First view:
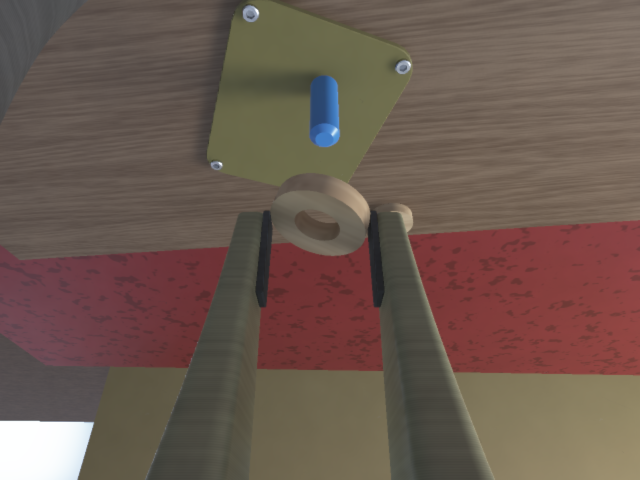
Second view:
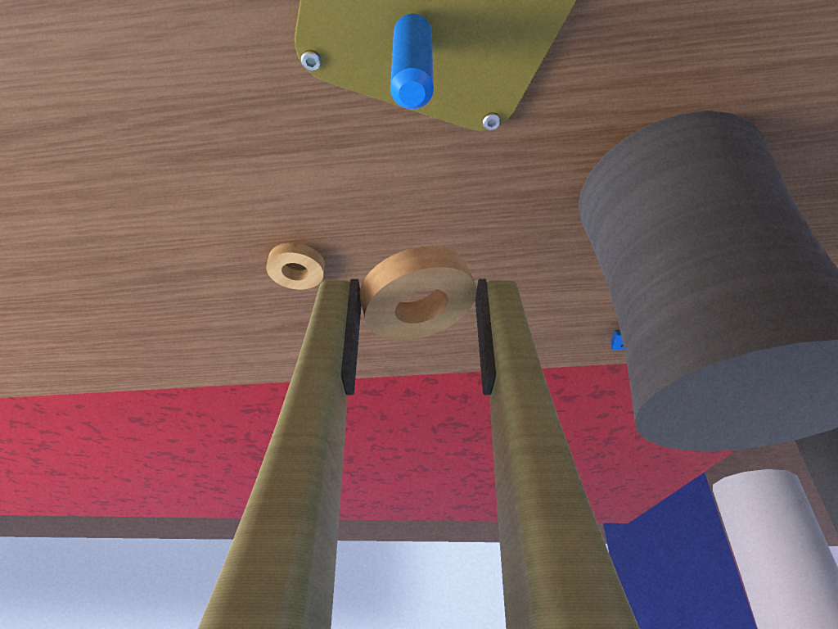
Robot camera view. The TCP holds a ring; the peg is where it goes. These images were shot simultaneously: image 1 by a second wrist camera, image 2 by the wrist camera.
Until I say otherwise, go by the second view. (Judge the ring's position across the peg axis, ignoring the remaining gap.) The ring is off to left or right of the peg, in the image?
Right

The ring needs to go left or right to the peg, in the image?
Left

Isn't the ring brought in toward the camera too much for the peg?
No

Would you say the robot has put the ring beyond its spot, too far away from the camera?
Yes

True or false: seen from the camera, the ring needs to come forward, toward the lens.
True

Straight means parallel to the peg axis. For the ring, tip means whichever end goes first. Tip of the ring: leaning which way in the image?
Left
